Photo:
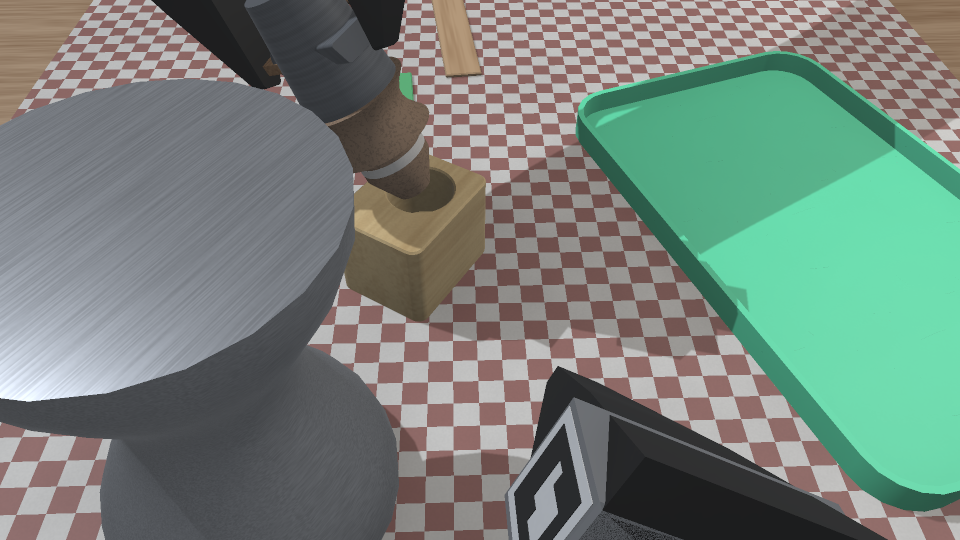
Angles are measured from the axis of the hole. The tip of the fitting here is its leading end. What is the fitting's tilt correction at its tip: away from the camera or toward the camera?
The tip needs 8° away from the camera.
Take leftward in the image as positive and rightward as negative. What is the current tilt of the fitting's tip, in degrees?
-25°
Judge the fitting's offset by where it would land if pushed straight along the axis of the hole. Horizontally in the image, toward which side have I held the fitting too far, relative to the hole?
The left.
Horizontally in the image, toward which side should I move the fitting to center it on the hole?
The right.
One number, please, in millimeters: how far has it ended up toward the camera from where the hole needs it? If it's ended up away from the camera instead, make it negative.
+5.4 mm
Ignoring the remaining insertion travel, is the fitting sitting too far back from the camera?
No.
